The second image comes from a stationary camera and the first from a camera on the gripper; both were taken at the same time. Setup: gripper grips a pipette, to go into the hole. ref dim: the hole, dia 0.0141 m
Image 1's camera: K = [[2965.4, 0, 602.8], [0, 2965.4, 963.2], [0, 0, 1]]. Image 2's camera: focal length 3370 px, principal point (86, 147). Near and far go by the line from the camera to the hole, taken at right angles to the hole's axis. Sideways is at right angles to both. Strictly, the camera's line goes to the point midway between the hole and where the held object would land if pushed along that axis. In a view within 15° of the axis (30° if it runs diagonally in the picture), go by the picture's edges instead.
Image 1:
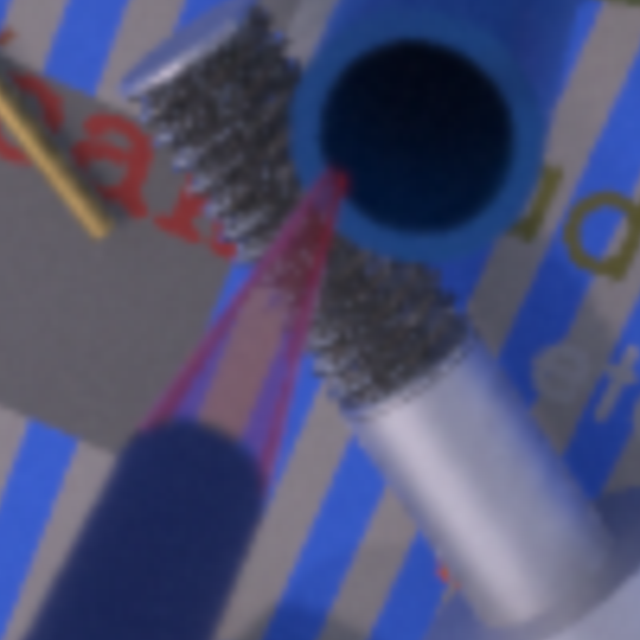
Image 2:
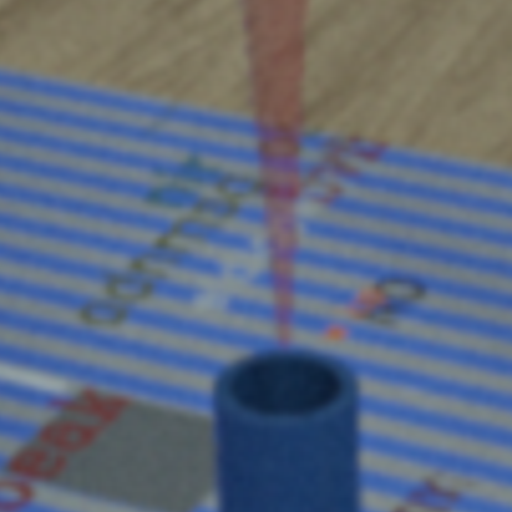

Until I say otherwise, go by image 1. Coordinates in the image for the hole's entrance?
(416, 138)
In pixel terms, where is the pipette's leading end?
(332, 181)
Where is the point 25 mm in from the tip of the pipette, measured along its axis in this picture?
(272, 310)
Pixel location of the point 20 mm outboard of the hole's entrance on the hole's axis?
(384, 232)
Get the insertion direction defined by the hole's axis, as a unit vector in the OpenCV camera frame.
[0.05, -0.54, 0.84]
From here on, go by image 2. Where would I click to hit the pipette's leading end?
(284, 343)
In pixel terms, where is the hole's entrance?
(285, 386)
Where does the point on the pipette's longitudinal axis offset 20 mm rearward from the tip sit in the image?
(280, 199)
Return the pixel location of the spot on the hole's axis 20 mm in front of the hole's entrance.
(281, 244)
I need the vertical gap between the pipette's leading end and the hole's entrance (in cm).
0.9
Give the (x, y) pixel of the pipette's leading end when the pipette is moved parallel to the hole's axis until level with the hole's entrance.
(286, 407)
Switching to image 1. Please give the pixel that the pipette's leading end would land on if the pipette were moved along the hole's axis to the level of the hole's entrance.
(348, 141)
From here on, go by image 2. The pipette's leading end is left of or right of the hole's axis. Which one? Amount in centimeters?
0.0 cm
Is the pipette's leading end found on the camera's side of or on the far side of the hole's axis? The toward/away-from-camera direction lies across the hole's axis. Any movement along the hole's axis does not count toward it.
Camera's side
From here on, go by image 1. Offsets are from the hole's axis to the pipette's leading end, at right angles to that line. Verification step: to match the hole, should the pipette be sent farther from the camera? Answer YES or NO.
NO
